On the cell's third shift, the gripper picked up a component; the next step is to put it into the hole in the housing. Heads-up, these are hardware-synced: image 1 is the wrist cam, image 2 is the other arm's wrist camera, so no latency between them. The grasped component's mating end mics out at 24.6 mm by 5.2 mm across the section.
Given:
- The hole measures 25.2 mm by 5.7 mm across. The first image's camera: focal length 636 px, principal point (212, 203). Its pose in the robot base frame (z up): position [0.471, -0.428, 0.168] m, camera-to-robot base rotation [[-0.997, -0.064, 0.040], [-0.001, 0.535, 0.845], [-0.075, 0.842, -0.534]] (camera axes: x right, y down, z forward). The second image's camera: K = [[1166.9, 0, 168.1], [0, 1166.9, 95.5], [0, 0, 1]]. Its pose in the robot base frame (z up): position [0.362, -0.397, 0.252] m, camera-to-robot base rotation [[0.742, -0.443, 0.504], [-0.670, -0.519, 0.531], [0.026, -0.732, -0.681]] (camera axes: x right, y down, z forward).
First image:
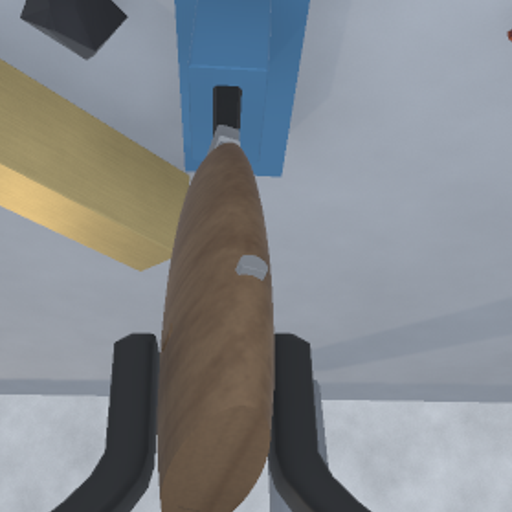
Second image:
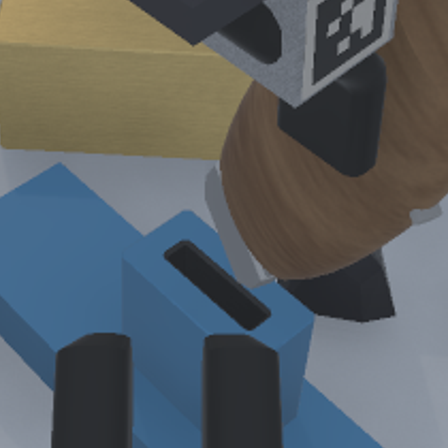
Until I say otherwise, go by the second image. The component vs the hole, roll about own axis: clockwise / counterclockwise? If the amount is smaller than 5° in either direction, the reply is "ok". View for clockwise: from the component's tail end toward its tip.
Clockwise
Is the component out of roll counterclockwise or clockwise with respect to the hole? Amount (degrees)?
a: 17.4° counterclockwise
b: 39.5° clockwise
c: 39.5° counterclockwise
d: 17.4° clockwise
d
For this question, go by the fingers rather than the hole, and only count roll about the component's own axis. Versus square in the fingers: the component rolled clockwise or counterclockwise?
Clockwise
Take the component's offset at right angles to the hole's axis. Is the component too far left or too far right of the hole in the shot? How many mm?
Right, 1.8 mm
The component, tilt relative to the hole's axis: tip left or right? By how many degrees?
Left, 16.3°
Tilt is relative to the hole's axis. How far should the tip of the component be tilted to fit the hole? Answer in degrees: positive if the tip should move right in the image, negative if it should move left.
+16.3°
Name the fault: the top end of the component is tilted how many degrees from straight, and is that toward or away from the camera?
20.8 degrees toward the camera
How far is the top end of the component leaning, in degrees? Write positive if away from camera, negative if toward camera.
-20.8°
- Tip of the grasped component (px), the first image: (213, 158)
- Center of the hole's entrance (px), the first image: (226, 119)
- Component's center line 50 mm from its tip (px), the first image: (213, 277)
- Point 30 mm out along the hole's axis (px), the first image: (218, 213)
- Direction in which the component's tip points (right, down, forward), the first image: [0.00, -0.53, 0.85]
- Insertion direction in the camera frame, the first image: [0.08, -0.84, 0.53]
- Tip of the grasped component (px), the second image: (229, 237)
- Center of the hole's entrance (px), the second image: (216, 283)
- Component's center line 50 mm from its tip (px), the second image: (323, 148)
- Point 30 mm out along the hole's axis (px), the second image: (224, 186)
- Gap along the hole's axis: 13.2 mm
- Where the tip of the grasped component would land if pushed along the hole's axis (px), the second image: (225, 277)
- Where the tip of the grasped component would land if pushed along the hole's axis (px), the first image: (217, 119)
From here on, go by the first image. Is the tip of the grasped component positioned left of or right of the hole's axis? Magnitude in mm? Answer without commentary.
Left, 2.5 mm
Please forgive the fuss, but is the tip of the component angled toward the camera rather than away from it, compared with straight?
No
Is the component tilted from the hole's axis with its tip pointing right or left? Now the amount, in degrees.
Left, 2.7°
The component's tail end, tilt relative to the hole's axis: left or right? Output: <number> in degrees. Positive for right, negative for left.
2.7
